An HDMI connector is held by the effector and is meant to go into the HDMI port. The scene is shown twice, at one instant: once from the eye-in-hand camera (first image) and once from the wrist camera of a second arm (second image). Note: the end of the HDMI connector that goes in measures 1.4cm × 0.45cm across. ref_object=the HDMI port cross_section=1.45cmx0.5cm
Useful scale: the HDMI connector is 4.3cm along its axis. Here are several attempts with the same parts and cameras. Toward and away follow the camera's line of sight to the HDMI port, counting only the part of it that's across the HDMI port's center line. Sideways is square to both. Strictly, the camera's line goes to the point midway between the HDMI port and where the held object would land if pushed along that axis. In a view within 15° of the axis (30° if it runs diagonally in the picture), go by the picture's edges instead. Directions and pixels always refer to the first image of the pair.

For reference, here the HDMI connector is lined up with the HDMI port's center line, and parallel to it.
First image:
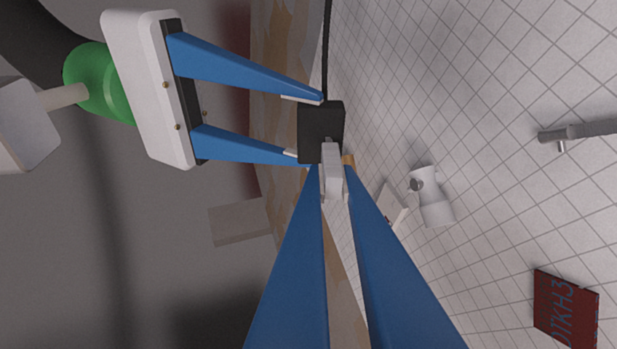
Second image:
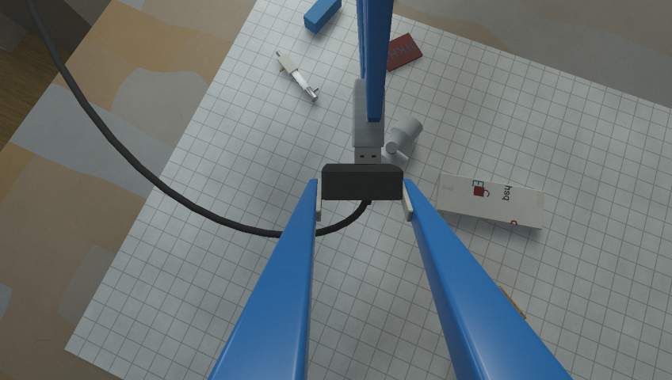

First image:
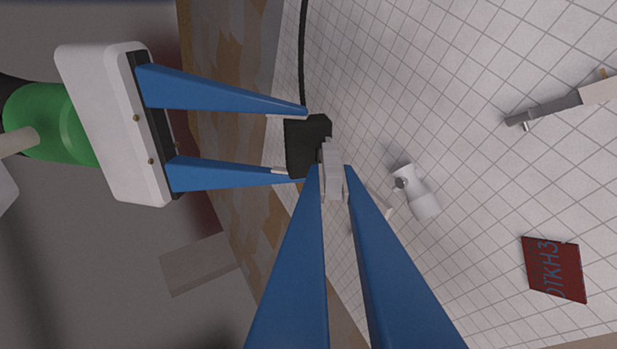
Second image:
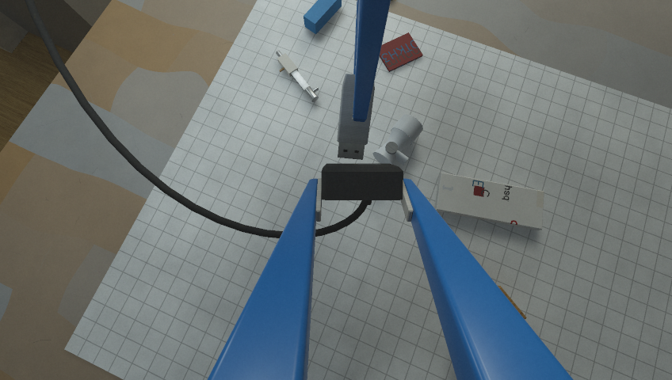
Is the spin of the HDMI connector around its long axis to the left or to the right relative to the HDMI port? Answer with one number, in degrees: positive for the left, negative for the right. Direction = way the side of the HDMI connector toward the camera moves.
-1
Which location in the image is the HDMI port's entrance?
(318, 157)
